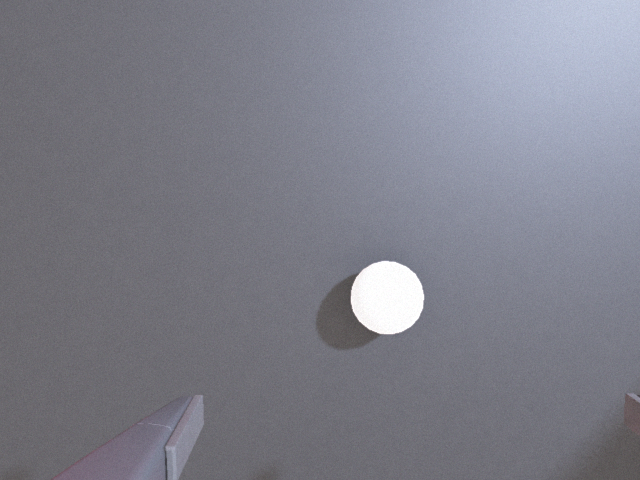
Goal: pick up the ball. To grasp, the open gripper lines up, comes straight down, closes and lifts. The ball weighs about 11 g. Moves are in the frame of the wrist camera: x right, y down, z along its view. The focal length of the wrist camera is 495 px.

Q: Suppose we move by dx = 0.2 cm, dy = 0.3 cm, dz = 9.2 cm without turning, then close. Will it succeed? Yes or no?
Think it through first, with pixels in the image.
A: Open fingertips: [260, 340] and [494, 339]
Their height above the table: 3.5 cm
Way in: clear.
Between the pads: nothing. They close 0.6 cm short of it.
Answer: No

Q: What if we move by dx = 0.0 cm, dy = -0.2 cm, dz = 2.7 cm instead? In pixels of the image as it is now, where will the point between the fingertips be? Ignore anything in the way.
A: [395, 370]

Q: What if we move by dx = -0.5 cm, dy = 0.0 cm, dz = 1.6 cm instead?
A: [383, 388]
